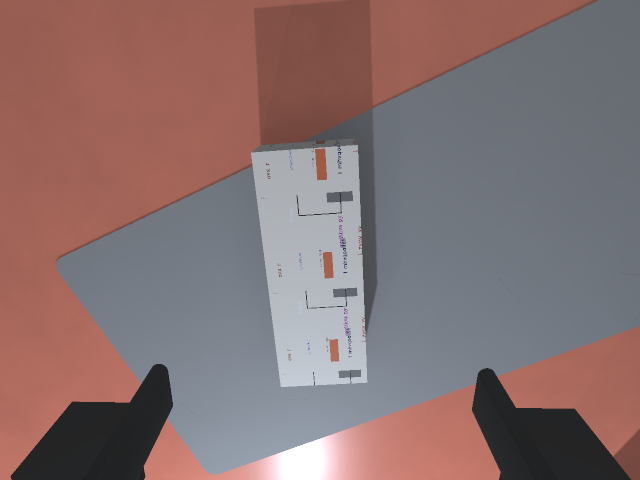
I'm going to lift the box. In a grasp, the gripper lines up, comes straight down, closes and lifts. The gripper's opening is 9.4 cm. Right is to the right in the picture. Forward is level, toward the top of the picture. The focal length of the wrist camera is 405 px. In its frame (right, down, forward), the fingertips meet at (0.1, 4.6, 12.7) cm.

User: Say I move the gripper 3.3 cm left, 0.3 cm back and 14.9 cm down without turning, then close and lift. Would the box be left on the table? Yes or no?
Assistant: Yes
